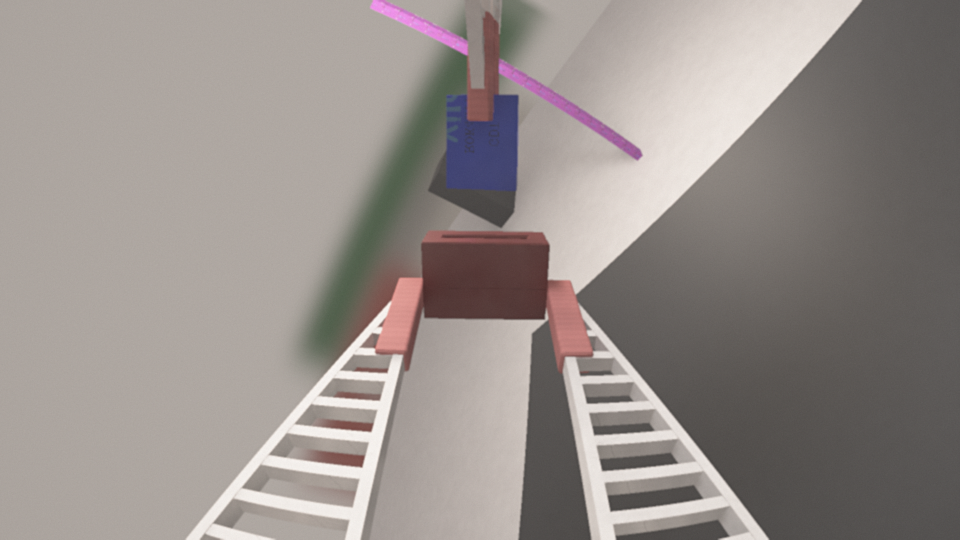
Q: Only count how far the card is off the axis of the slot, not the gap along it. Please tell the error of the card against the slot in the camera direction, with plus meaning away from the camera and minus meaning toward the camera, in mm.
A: +19.2 mm

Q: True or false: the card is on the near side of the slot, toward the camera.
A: False

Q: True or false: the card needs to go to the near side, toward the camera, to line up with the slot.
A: True

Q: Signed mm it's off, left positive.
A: 1.5 mm

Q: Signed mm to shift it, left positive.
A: -1.5 mm

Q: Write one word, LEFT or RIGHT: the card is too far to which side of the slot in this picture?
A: LEFT
